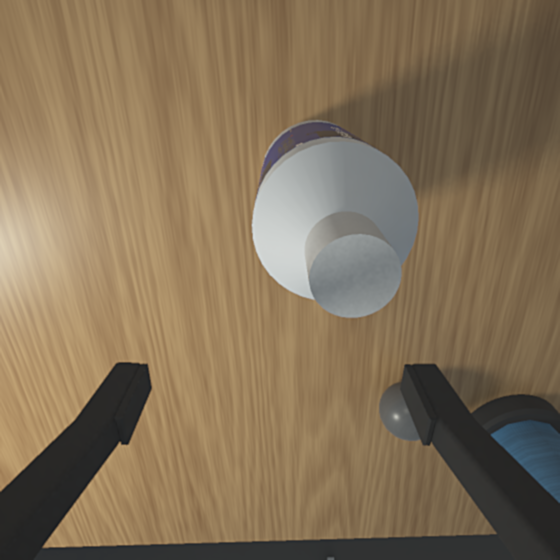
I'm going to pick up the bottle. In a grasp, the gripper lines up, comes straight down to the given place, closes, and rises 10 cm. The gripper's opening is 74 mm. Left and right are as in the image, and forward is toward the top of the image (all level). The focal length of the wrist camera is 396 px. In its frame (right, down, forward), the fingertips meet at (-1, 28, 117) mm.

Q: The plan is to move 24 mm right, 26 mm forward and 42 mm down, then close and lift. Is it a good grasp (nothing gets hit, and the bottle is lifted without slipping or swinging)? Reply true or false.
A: true

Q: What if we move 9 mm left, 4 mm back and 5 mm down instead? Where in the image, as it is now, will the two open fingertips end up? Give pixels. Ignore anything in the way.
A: (128, 375) and (367, 376)

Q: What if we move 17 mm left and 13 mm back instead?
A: (101, 409) and (340, 409)

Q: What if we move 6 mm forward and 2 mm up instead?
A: (145, 362) and (406, 363)

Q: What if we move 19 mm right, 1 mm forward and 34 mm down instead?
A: (228, 312) and (427, 313)

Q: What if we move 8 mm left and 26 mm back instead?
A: (137, 438) and (366, 439)

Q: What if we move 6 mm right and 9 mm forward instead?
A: (168, 350) and (427, 351)
